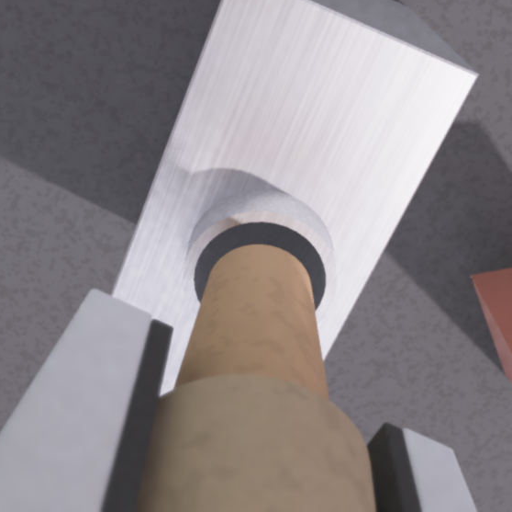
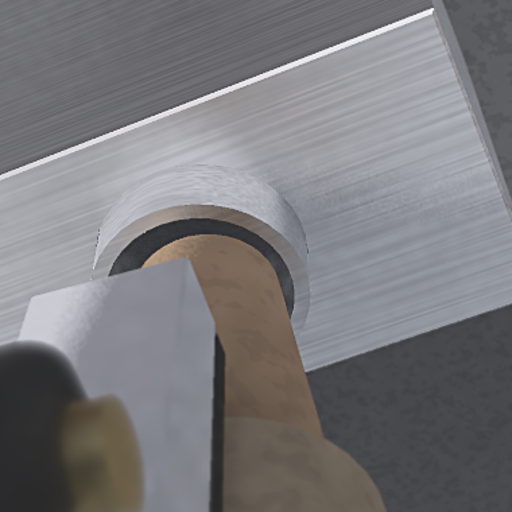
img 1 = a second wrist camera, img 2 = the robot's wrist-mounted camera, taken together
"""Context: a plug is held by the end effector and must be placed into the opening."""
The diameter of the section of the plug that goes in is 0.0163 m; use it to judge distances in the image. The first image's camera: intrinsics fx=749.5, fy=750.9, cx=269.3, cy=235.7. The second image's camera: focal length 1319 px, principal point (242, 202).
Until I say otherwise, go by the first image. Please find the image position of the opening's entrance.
(260, 282)

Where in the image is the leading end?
(259, 289)

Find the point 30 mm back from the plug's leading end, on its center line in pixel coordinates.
(245, 468)

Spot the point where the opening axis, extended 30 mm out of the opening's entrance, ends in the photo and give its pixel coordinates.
(256, 443)

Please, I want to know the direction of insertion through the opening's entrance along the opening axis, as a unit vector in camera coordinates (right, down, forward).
[0.00, -0.43, 0.90]

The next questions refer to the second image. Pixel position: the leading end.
(206, 297)

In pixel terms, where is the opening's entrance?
(200, 298)

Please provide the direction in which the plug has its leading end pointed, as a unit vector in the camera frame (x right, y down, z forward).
[-0.06, -0.50, 0.86]

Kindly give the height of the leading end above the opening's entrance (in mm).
1 mm

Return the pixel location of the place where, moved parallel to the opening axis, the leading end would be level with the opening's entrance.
(206, 293)

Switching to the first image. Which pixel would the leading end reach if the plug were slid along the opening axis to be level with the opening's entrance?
(259, 287)

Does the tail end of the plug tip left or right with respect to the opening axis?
Left

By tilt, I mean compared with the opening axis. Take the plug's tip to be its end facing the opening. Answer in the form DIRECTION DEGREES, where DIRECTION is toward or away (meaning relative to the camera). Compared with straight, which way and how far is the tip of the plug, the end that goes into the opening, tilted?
toward 3.5

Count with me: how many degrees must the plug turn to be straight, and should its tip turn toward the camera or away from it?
3.5 degrees, away from the camera.

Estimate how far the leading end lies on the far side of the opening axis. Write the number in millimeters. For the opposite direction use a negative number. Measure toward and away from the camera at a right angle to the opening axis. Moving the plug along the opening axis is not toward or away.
1

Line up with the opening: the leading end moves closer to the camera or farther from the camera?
Closer

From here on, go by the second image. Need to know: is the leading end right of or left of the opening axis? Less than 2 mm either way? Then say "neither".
neither
